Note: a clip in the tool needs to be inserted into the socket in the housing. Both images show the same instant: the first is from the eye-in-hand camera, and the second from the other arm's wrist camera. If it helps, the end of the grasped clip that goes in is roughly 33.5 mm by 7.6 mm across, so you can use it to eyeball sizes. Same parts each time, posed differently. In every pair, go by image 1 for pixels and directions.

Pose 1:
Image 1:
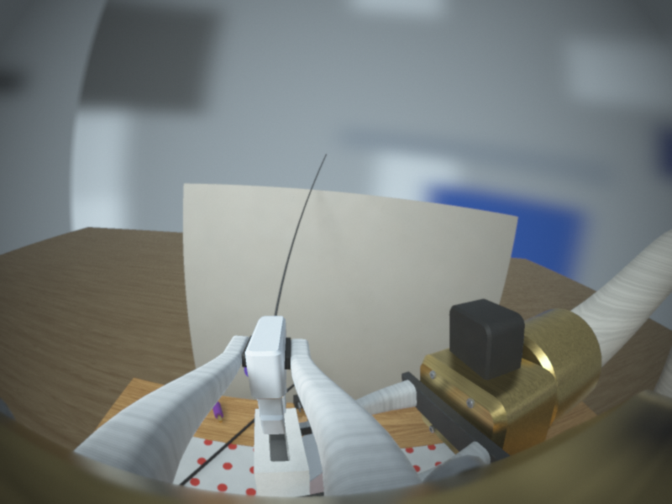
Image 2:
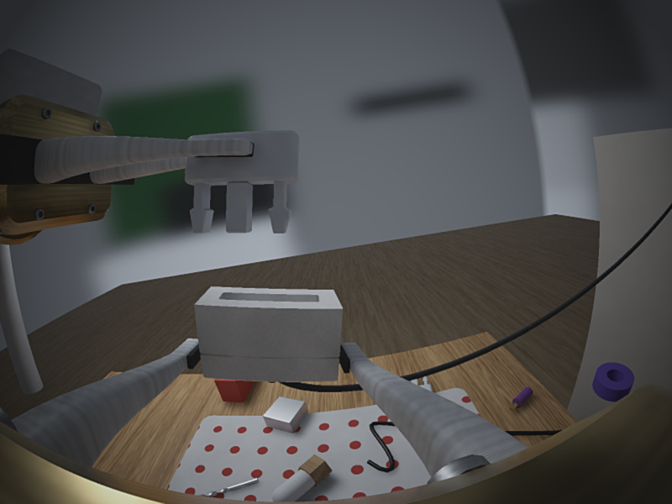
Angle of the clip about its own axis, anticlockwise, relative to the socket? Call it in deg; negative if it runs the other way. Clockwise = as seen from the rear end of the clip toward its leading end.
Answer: -5
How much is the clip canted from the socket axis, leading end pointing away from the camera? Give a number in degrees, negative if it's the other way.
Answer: 1
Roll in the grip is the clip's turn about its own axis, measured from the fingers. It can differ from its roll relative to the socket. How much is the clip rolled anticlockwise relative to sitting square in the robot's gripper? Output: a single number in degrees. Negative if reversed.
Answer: -1
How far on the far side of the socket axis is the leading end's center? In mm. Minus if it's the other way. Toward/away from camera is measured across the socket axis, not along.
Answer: -10.1

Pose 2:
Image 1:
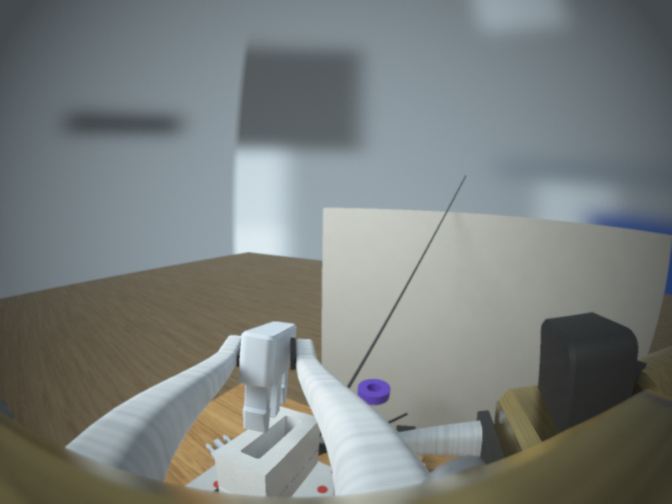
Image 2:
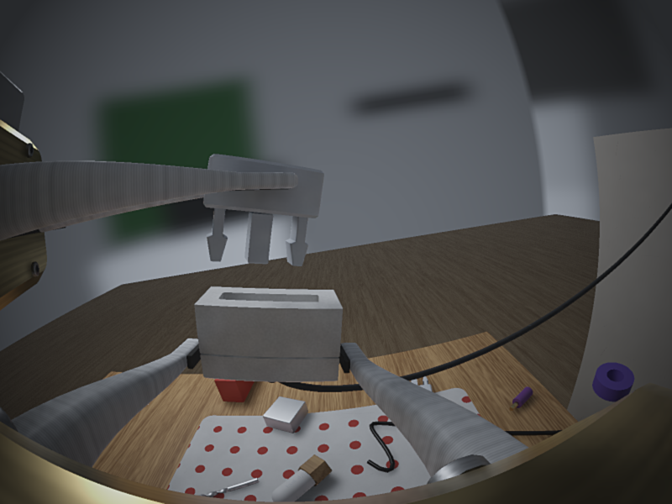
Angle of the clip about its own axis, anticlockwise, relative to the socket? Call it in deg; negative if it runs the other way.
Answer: 17
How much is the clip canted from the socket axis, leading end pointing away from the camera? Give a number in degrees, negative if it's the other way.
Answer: -4
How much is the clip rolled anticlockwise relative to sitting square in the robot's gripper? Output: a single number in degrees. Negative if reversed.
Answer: -11
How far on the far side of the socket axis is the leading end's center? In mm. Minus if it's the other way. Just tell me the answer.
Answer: -3.8

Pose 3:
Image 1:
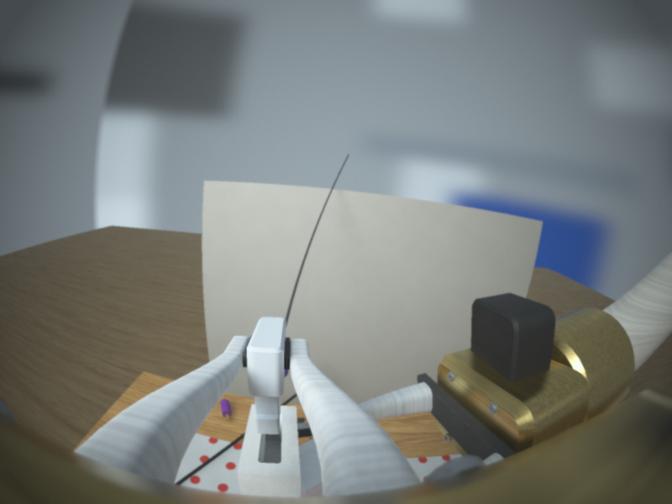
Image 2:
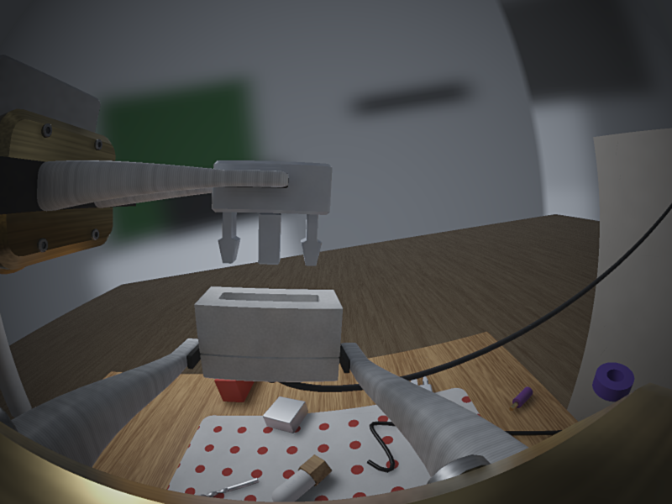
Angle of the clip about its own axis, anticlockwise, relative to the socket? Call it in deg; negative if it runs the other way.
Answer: 0
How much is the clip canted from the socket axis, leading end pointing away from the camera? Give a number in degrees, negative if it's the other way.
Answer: 0
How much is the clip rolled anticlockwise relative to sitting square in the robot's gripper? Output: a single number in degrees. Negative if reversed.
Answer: 0
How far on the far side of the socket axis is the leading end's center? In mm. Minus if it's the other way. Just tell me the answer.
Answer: 0.0

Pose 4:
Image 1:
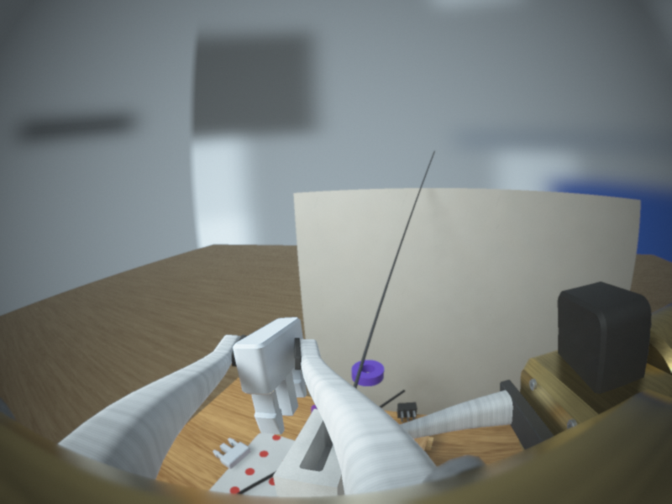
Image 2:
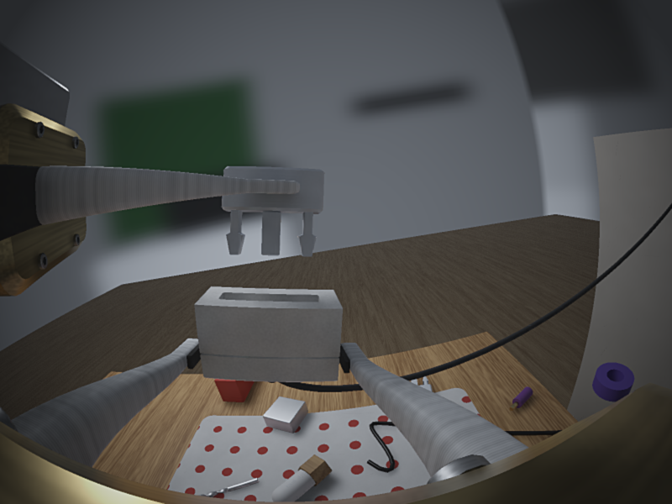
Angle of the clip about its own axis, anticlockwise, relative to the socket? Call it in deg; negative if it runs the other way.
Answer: 2
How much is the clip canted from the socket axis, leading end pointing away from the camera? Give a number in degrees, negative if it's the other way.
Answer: -2
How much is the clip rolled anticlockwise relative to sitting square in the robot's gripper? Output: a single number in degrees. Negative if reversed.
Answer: -19
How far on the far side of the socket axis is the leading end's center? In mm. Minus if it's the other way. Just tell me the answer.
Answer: 4.1

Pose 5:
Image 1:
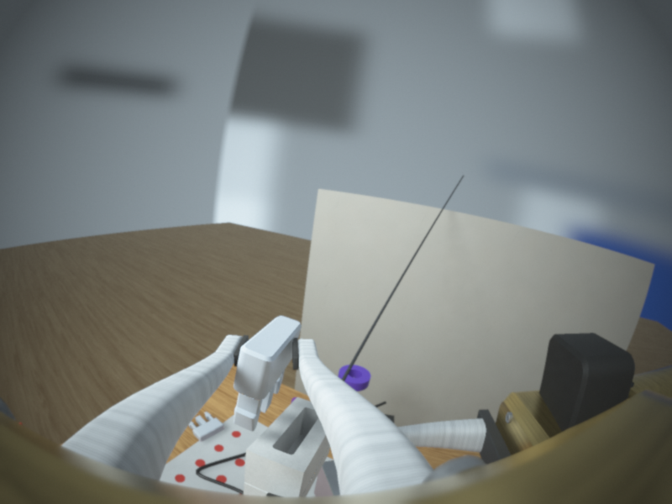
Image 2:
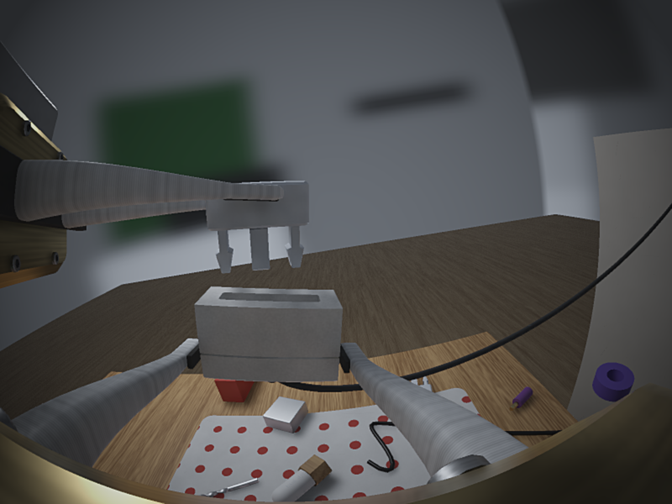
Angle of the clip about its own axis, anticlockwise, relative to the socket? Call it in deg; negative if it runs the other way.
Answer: 9
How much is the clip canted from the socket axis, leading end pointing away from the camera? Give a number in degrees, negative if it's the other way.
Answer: 6
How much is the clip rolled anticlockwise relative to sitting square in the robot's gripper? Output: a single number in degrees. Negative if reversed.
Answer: -16

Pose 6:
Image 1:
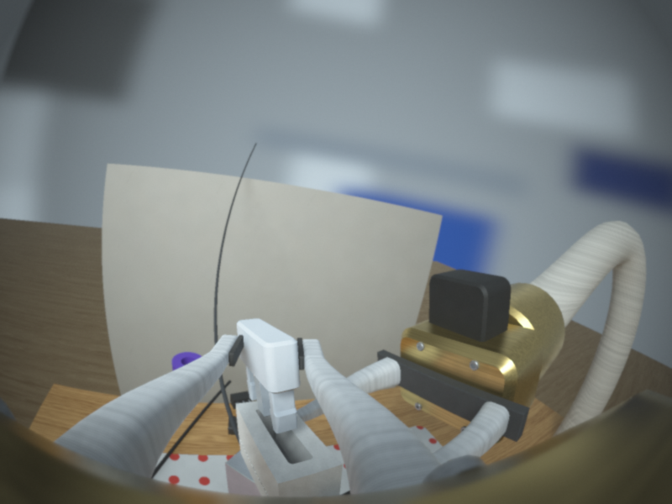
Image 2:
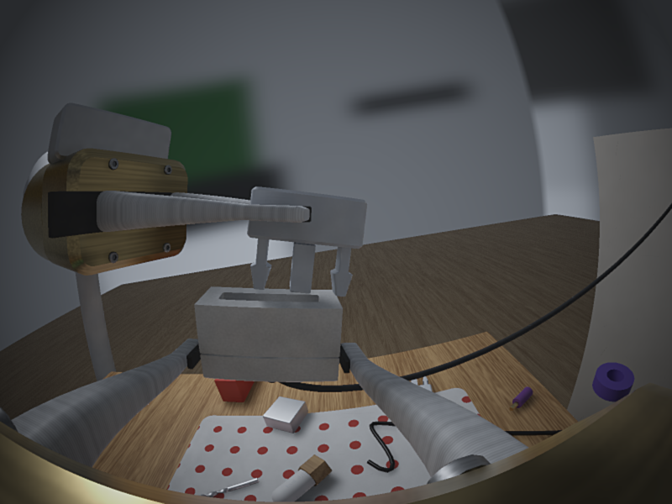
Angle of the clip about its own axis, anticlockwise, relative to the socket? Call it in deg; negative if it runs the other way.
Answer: 1
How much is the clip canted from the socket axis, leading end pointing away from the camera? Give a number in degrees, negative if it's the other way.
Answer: -3
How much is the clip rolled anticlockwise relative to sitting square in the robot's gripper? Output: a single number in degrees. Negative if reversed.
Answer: 24
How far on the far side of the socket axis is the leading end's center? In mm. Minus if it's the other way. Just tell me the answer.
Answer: 9.6
